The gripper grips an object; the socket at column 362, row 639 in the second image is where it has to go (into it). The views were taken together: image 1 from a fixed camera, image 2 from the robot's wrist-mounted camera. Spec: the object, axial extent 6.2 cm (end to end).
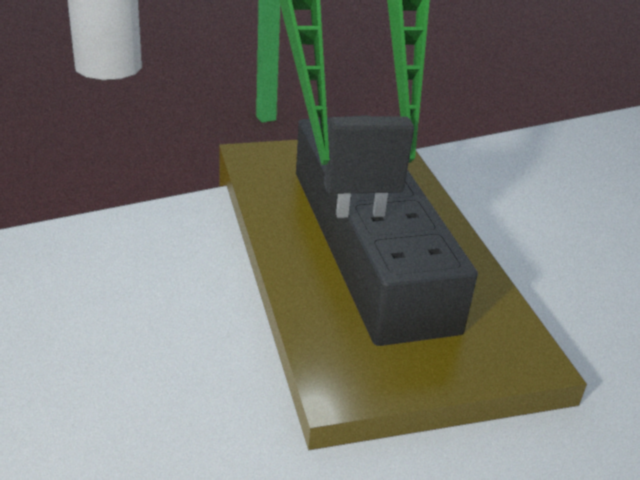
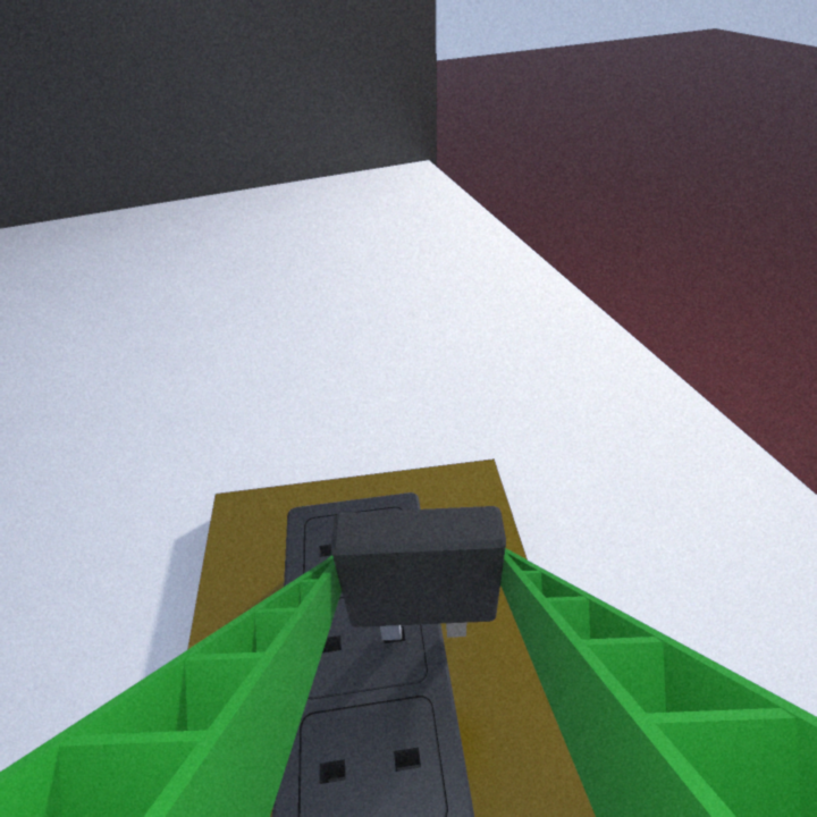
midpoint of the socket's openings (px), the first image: (394,217)
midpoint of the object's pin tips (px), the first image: (360,215)
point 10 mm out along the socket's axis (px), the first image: (397,203)
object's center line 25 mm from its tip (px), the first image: (364,179)
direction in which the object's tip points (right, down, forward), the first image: [-0.07, 0.81, 0.58]
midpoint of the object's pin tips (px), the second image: (423,633)
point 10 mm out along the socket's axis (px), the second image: (359,626)
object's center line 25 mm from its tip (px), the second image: (421,596)
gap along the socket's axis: 2 mm
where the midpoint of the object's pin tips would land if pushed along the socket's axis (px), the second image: (424,635)
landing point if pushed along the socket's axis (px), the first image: (360,218)
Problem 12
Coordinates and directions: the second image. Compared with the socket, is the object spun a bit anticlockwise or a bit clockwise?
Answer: clockwise
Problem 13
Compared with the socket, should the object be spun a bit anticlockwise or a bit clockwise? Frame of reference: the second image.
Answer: anticlockwise
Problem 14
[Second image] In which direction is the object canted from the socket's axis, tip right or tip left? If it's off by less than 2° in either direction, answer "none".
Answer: none
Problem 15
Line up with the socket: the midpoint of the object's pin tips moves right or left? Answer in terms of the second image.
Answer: left
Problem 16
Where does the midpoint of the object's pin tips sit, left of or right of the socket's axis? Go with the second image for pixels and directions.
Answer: right
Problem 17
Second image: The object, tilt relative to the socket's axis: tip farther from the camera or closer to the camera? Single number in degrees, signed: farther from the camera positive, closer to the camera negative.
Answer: -1
